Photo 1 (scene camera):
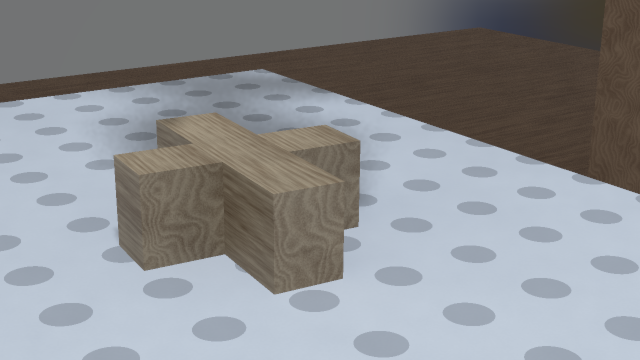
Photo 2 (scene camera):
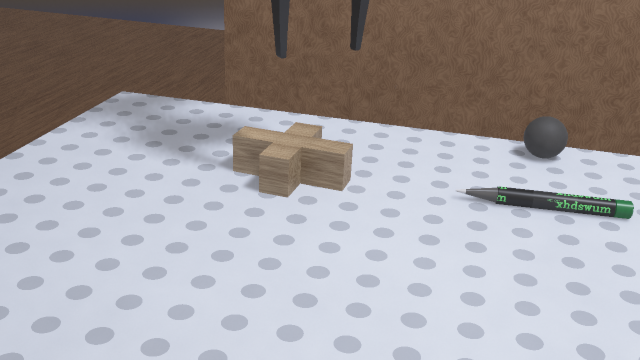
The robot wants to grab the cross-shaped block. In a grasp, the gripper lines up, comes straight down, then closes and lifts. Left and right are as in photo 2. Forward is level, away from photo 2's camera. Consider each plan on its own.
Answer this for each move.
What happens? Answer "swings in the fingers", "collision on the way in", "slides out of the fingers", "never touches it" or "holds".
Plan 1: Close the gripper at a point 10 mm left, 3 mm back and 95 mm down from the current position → collision on the way in
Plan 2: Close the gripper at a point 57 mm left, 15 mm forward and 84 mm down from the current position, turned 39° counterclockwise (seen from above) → holds
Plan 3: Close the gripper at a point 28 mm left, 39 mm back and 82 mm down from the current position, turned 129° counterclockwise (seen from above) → holds
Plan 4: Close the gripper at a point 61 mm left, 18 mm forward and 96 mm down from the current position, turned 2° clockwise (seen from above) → slides out of the fingers
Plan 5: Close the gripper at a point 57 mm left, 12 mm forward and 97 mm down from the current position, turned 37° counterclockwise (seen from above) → holds
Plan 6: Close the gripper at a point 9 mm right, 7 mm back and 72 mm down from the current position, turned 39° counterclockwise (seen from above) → never touches it
